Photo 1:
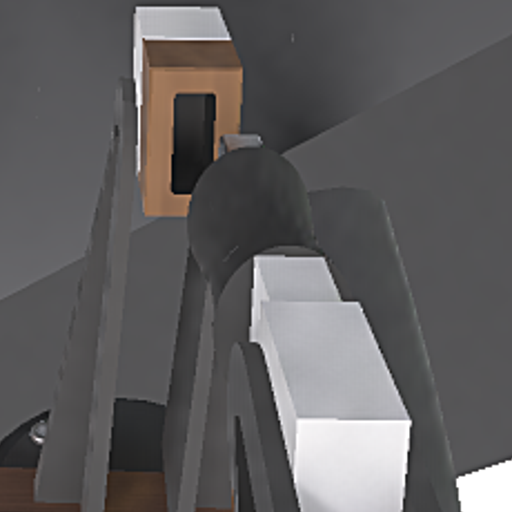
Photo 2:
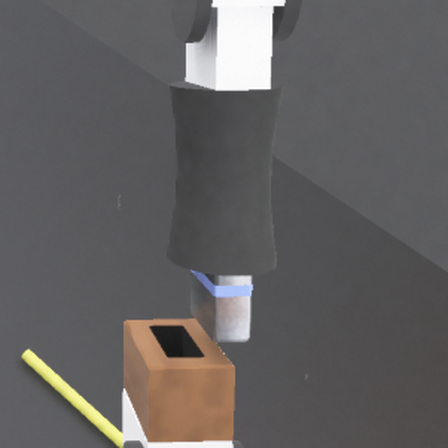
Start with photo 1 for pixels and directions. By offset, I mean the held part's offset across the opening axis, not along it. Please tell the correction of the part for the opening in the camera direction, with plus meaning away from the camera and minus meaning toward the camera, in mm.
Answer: -5.9 mm

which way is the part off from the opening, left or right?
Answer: right

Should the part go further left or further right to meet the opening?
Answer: left
